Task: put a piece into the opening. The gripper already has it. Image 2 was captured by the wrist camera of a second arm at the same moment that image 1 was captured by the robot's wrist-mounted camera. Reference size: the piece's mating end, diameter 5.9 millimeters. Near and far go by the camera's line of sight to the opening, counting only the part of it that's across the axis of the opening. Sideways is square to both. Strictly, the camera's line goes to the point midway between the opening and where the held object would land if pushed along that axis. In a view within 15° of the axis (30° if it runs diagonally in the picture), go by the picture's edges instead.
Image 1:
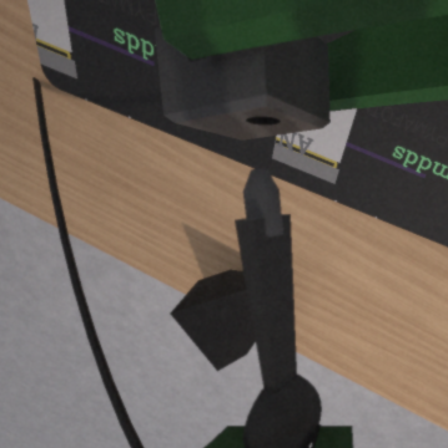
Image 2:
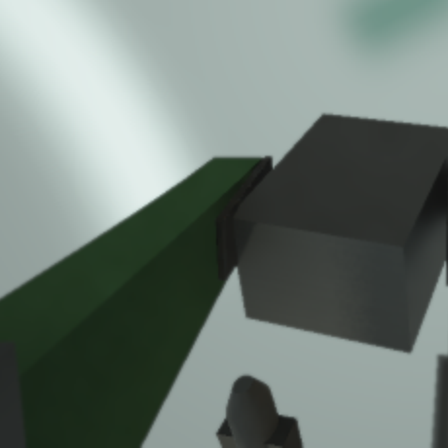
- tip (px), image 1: (259, 169)
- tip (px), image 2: (242, 383)
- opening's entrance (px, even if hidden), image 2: (338, 291)
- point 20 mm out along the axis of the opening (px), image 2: (352, 404)
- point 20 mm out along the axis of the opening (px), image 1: (270, 227)
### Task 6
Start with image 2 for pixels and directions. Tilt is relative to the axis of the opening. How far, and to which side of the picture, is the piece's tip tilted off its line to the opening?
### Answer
6° to the left
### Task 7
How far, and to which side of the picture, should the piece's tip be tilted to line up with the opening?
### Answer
6° to the right
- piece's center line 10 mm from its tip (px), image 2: (260, 438)
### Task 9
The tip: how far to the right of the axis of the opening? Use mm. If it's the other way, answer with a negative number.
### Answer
-13.5
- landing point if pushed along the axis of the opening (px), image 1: (254, 98)
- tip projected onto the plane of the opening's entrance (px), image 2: (230, 319)
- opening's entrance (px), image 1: (263, 120)
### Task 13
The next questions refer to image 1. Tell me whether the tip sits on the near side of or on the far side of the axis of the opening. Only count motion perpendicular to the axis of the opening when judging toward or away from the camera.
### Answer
near side
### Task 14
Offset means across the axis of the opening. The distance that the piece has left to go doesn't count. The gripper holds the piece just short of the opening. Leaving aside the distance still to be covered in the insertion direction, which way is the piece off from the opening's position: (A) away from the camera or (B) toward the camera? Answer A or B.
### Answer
B
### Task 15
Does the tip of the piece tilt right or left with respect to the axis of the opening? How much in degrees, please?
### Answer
2° left
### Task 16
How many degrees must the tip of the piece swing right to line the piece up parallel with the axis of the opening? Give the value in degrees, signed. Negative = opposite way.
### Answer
2
